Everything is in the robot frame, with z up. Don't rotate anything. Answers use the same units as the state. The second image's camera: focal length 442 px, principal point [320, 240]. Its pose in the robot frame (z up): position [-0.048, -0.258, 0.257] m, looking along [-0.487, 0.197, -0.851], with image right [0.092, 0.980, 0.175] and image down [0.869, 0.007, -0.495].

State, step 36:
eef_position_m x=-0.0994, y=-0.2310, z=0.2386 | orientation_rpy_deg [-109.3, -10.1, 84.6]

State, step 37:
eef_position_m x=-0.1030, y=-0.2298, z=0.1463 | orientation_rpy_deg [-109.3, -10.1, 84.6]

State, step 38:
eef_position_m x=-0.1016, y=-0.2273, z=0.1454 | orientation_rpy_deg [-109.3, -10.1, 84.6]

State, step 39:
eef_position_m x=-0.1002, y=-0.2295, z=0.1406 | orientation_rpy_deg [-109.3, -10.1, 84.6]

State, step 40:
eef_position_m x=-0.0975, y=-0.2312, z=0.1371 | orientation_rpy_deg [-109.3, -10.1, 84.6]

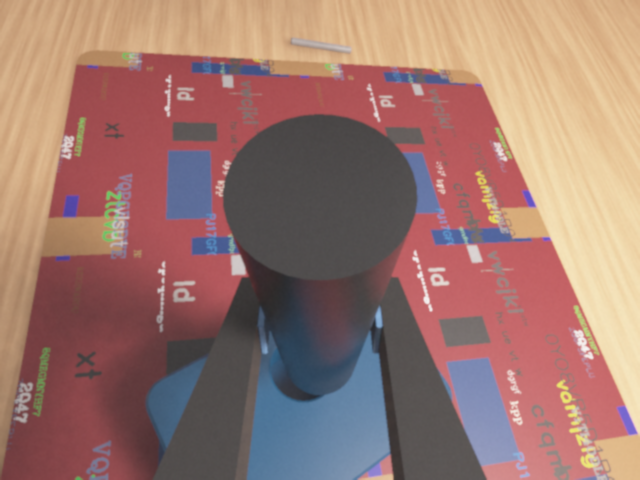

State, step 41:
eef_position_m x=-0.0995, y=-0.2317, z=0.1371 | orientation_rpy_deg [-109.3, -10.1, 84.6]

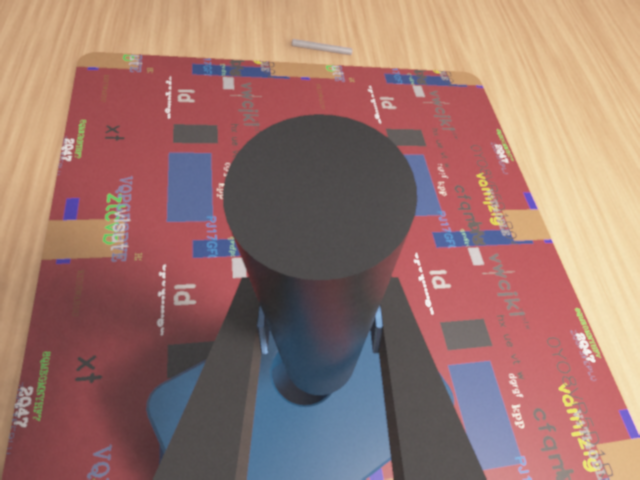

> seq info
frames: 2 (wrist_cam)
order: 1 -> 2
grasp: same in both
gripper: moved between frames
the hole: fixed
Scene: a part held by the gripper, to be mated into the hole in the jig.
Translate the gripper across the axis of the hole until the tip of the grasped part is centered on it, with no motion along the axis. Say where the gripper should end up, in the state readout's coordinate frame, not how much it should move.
x=-0.1044, y=-0.2314, z=0.1371
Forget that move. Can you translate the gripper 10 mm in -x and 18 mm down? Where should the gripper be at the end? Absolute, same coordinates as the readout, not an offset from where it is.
x=-0.1095, y=-0.2317, z=0.1191
